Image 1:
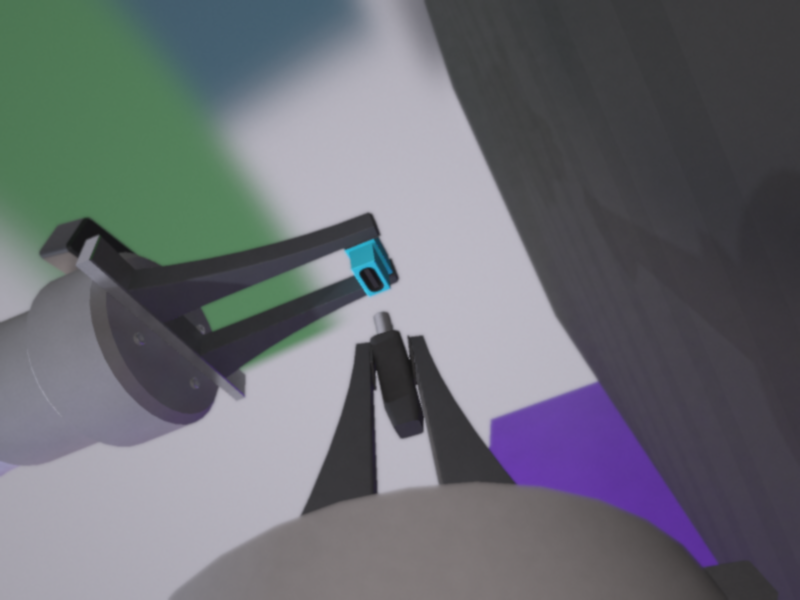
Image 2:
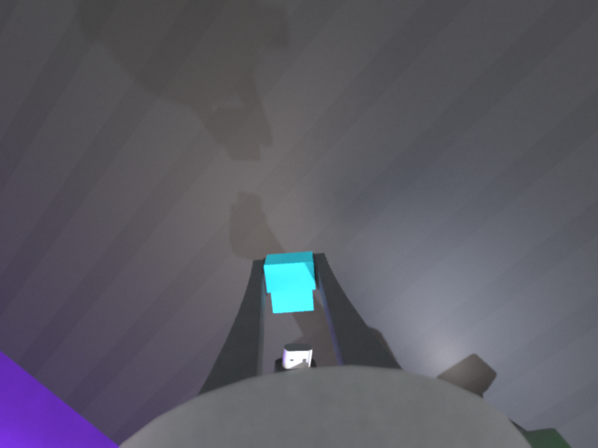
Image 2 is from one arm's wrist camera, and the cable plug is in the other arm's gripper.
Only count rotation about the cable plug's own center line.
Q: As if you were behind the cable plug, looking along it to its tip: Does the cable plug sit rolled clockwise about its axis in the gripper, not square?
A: No
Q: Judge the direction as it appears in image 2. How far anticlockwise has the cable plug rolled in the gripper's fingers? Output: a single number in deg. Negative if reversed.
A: -7
